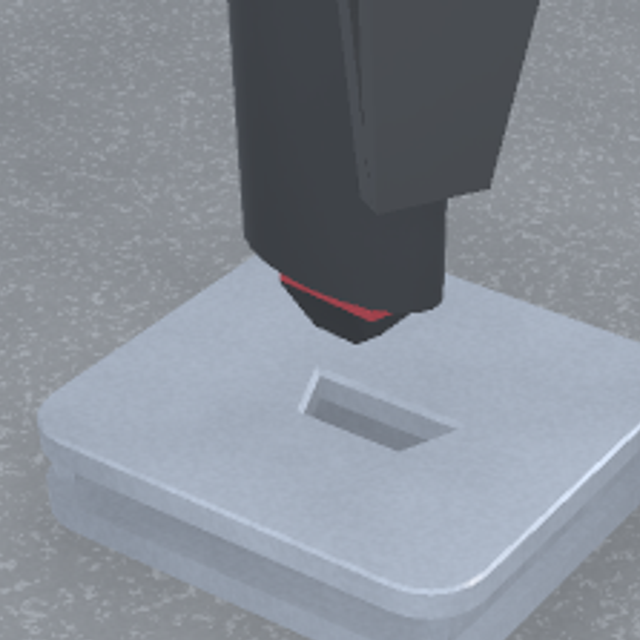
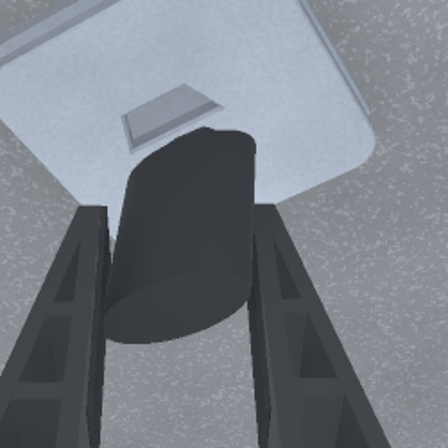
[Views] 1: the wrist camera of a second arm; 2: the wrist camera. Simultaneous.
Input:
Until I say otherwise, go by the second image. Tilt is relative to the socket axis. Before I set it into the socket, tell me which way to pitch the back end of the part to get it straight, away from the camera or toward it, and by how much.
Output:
Away from the camera by 3°
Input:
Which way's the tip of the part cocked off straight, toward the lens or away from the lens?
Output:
Away
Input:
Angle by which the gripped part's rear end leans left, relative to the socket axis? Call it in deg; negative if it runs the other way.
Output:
6
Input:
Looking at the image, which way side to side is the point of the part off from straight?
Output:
Right
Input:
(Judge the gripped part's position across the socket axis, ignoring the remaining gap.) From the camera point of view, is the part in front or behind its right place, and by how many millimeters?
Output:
In front, 0.7 mm
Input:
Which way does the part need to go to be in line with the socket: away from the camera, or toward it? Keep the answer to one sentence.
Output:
It needs to go away from the camera.
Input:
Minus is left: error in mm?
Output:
4.8 mm
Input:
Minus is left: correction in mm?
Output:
-4.8 mm
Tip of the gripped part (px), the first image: (343, 328)
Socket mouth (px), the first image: (369, 412)
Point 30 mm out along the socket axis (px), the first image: (370, 131)
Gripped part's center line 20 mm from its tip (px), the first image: (340, 151)
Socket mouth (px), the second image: (165, 116)
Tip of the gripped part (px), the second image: (193, 137)
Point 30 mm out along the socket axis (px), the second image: (168, 232)
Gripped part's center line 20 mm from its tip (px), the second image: (184, 211)
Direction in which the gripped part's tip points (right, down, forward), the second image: [0.05, -0.66, 0.75]
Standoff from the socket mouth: 7.5 mm
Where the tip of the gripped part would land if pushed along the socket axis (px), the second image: (191, 111)
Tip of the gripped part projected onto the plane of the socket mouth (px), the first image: (343, 392)
